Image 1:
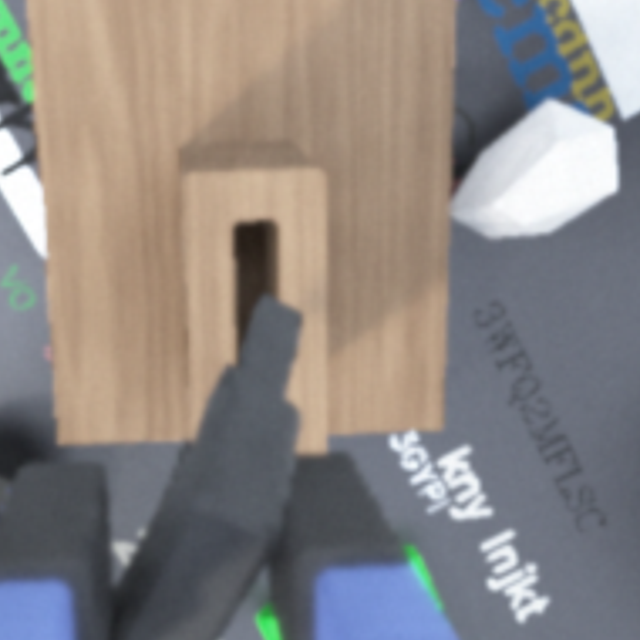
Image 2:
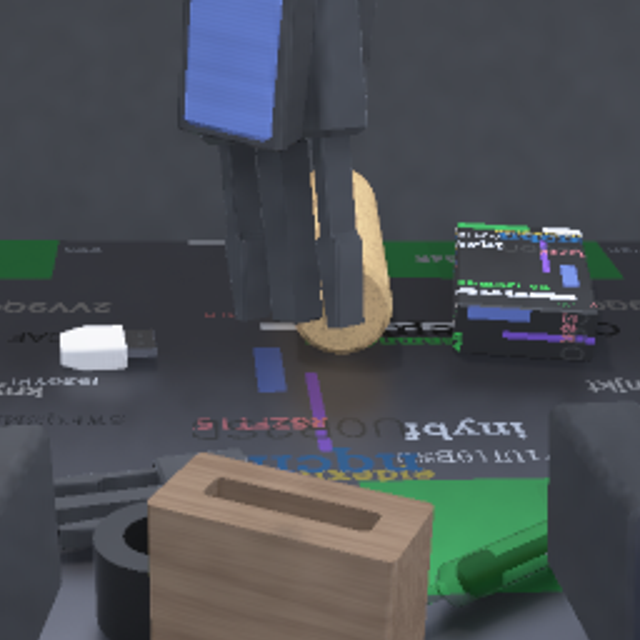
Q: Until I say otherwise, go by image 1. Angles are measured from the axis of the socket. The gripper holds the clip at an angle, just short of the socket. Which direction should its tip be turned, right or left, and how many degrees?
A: Left, 11 degrees
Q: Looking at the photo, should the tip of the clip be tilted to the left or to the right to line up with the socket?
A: To the left.
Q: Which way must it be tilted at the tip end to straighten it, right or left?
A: left
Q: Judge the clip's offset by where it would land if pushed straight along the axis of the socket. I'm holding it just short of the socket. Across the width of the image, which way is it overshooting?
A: To the left.
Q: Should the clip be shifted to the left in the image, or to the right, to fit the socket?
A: It should be shifted to the right.
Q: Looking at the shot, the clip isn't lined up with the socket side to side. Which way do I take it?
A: Right
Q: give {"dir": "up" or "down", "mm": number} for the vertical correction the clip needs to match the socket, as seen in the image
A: {"dir": "up", "mm": 1.5}
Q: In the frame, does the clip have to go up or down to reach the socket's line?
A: It has to go up in the frame.
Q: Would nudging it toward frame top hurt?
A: No
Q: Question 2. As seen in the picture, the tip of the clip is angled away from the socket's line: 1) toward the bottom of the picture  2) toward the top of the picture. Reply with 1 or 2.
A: 2
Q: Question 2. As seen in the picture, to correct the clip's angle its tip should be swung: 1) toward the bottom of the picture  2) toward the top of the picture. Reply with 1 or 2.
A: 1
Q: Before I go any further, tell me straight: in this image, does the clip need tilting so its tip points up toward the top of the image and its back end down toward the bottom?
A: No
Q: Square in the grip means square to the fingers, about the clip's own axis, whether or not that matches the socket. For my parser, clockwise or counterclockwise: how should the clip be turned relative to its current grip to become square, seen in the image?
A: counterclockwise
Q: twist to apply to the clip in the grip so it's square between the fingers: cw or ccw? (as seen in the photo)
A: ccw
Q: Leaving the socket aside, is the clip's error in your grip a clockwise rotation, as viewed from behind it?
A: Yes
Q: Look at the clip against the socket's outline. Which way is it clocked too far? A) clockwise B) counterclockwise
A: A
